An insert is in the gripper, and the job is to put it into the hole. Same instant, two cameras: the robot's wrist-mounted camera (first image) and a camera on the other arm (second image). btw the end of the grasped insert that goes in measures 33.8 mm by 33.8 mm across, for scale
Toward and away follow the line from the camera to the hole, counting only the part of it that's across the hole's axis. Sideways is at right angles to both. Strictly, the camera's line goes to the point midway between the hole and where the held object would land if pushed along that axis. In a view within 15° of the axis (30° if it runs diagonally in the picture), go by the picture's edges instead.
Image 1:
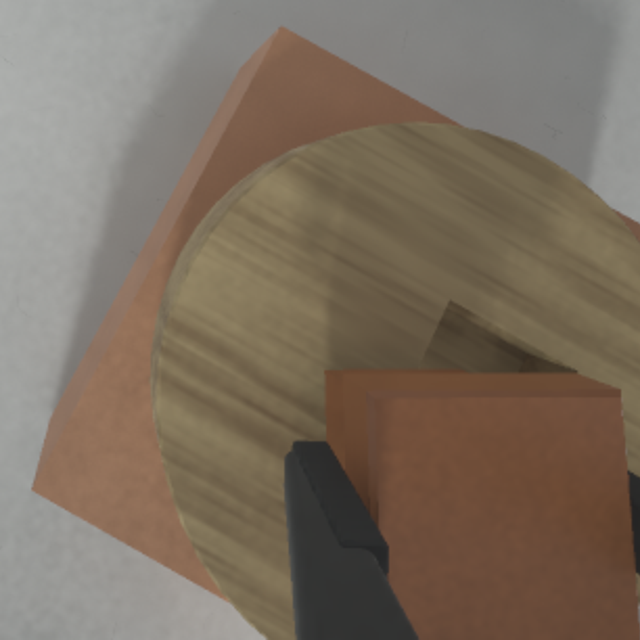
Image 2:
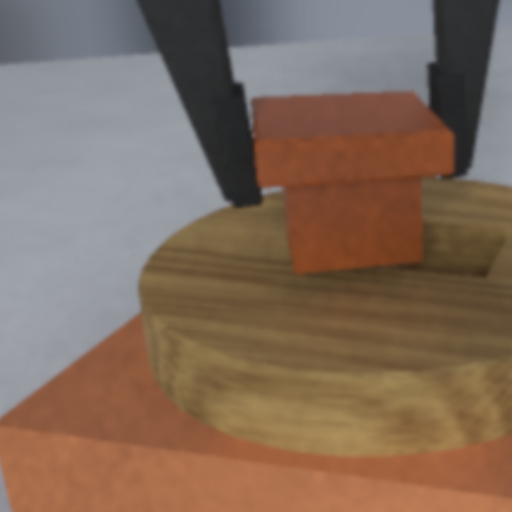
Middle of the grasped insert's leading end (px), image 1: (395, 443)
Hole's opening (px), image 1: (484, 402)
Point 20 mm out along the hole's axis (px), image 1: (543, 434)
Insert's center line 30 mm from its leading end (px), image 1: (476, 509)
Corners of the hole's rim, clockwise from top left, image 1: (449, 299), (578, 371), (519, 509), (387, 435)
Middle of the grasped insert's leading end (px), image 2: (351, 243)
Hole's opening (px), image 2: (438, 246)
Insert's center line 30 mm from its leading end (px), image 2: (346, 141)
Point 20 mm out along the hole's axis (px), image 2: (437, 183)
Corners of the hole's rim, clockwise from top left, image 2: (398, 219), (511, 229), (485, 278), (356, 265)
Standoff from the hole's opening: 6.6 mm
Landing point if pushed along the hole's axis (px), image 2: (352, 264)
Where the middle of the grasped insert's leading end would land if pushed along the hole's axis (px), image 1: (382, 432)
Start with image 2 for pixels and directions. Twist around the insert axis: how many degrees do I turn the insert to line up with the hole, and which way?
28°, clockwise
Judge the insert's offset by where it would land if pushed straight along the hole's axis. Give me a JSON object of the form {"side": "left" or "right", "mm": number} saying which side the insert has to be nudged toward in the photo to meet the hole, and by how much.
{"side": "right", "mm": 25.1}
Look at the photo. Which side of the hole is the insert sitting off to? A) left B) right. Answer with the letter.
A
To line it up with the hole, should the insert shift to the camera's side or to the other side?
the other side
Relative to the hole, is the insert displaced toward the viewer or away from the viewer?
Toward the viewer
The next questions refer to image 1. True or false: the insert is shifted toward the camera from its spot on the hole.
True
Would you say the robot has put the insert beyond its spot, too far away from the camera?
No
